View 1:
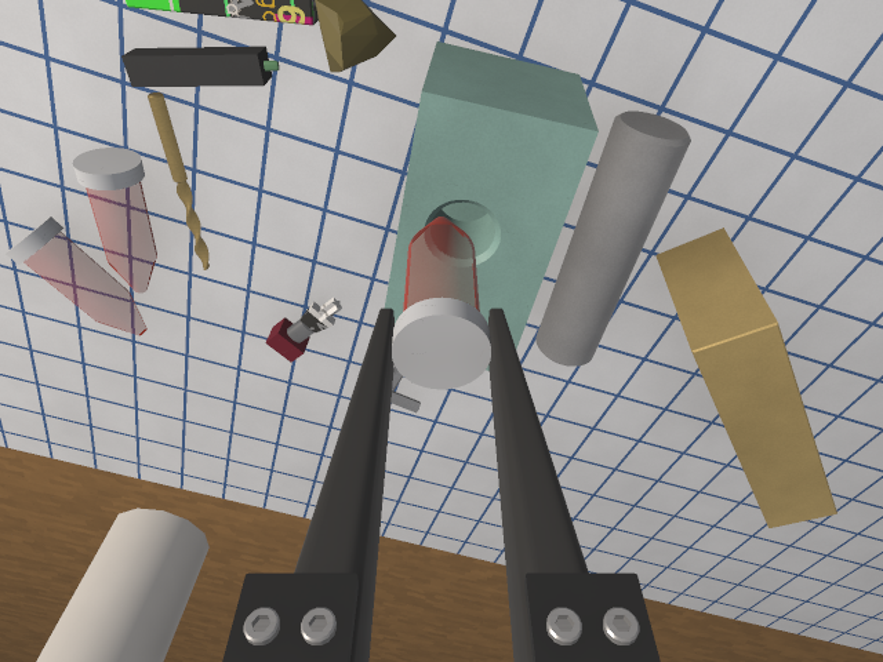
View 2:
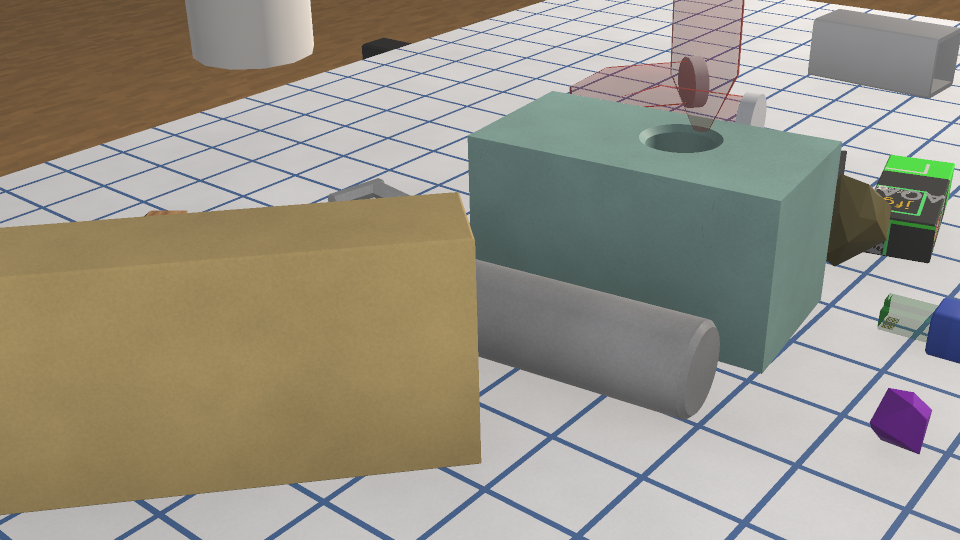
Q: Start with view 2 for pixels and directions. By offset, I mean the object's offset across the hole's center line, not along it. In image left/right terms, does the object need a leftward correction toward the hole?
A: Yes

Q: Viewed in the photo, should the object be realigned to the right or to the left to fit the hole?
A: Left

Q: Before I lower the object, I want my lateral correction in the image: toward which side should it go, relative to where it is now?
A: The left.

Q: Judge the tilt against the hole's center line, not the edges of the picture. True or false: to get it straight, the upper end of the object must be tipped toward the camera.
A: False

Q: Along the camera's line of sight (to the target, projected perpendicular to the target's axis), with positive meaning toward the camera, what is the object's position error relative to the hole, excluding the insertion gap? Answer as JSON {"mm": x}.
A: {"mm": -5.9}

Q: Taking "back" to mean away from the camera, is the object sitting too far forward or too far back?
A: too far back
